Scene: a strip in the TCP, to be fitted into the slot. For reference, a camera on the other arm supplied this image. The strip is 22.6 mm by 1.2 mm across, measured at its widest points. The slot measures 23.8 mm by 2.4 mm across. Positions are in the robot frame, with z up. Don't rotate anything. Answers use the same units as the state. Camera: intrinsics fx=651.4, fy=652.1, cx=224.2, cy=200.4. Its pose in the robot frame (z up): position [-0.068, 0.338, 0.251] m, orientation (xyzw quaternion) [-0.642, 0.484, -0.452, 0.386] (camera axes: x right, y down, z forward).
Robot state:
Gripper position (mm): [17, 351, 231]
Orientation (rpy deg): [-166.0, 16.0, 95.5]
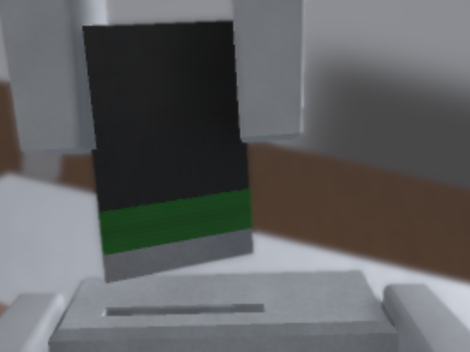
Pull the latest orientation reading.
[-166.0, 16.0, 95.5]

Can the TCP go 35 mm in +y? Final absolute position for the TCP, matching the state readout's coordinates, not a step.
[17, 386, 231]

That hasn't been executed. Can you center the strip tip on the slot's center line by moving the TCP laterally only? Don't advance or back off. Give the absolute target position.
[19, 352, 231]
